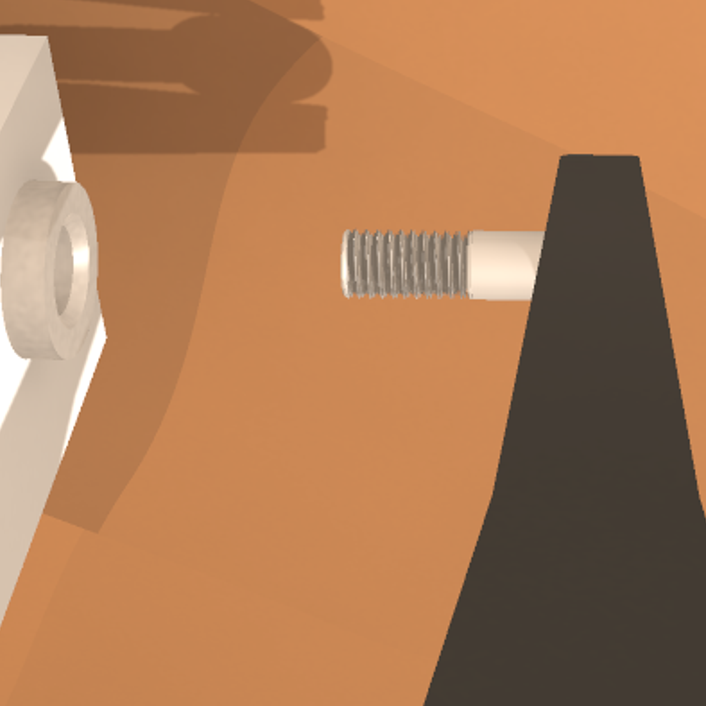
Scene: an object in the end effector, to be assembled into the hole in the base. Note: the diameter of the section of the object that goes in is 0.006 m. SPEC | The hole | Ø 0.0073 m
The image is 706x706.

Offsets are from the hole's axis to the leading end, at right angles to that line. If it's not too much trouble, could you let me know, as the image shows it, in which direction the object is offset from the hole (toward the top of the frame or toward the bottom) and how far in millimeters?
Toward the top of the frame, 1.4 mm

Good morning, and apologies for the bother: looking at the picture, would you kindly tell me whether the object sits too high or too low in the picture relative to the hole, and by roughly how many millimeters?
Too high, by 1.4 mm

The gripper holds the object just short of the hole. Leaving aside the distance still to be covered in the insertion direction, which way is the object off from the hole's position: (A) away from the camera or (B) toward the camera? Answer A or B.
A

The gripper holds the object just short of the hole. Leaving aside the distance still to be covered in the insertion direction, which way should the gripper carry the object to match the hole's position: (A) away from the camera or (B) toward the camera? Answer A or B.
B
